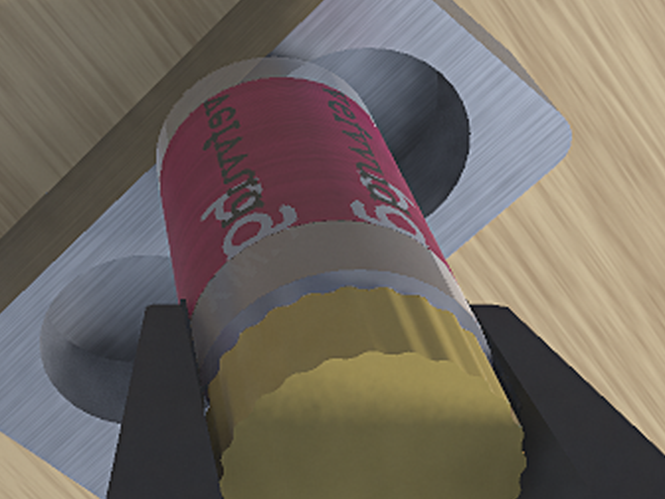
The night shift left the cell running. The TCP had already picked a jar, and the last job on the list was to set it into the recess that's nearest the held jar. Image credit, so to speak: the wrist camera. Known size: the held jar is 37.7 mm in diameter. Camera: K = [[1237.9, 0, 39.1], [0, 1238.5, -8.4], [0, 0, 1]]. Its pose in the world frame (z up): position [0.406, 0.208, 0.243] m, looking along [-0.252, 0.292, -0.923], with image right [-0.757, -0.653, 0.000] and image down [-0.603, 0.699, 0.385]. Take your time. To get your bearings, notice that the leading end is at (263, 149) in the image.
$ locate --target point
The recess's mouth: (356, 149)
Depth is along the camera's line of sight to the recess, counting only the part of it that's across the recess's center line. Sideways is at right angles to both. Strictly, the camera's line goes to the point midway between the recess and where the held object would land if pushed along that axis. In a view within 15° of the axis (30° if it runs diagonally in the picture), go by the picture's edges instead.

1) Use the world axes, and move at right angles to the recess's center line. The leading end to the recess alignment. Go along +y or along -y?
-y

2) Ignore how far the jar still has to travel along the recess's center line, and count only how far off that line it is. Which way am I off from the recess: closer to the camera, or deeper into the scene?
Closer to the camera.

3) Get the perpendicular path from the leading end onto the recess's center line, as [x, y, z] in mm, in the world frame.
[-12.3, -10.6, 0.0]

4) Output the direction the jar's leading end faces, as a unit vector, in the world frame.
[0.00, 0.00, -1.00]

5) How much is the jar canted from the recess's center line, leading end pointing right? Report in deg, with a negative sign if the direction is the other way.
0.0

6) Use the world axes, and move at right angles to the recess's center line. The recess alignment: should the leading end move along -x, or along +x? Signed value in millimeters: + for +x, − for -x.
-12.3

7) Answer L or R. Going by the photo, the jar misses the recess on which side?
L

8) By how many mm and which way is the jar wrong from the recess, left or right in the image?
14.9 mm left
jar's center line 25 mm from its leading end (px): (290, 231)
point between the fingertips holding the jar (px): (320, 328)
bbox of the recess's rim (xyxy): [245, 48, 470, 244]
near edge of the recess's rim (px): (321, 56)
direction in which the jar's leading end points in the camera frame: [0.00, -0.39, 0.92]
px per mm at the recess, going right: 5.9

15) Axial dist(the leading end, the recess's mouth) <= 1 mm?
yes
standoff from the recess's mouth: 0.2 mm
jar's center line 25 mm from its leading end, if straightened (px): (290, 231)
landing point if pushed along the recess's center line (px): (263, 149)
